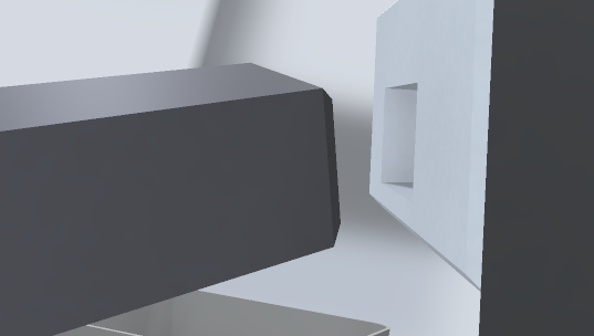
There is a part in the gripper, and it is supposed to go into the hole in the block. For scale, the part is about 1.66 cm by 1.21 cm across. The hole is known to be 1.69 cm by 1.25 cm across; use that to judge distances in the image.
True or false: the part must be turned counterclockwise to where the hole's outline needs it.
True
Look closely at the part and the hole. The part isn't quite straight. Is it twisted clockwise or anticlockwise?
clockwise
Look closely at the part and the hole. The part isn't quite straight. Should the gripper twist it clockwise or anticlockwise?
anticlockwise
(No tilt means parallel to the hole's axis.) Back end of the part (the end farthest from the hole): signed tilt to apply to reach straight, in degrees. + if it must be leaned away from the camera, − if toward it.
17°
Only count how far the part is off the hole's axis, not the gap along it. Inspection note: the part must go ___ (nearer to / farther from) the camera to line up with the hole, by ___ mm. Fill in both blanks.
Farther from, 14.8 mm
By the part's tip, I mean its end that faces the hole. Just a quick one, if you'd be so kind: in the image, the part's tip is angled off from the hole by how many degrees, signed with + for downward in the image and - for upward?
-12°
